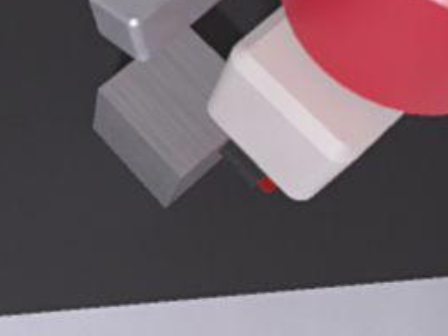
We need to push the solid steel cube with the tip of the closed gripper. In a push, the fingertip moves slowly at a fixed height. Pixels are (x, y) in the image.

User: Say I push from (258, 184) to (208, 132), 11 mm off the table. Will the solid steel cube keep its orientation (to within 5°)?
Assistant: No
